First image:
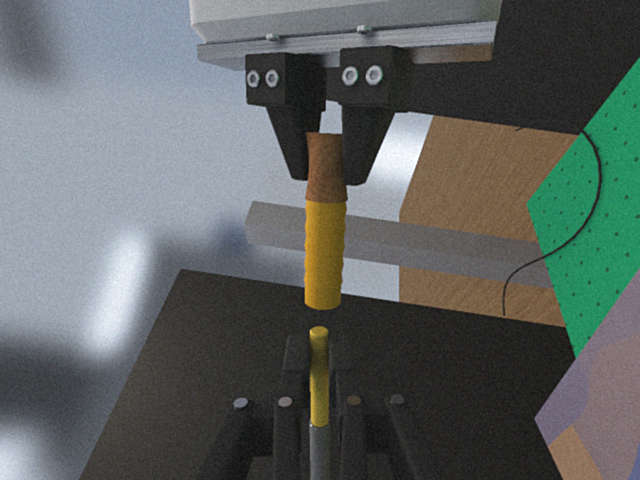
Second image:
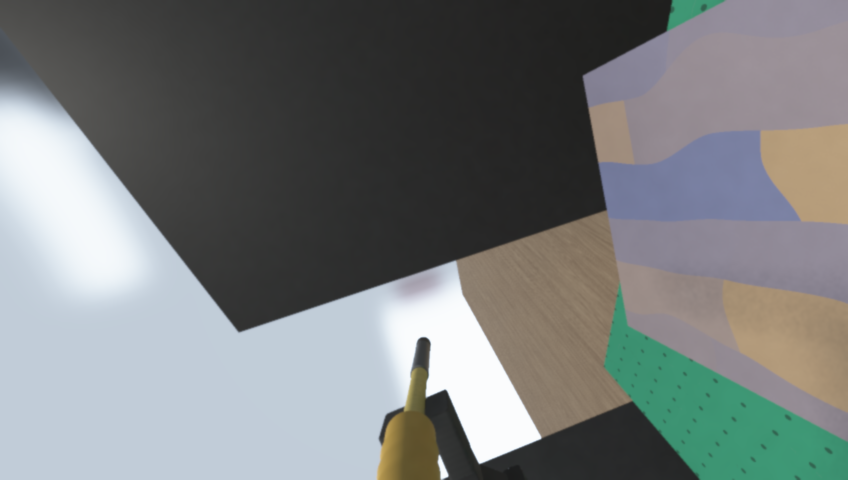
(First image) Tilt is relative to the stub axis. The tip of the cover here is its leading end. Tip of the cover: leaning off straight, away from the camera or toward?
Away
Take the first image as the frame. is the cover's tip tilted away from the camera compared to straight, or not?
yes
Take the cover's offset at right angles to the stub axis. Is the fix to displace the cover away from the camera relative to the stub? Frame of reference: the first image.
No
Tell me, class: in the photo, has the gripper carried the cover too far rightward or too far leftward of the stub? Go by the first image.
It has carried it too far rightward.
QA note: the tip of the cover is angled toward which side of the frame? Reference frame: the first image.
Left
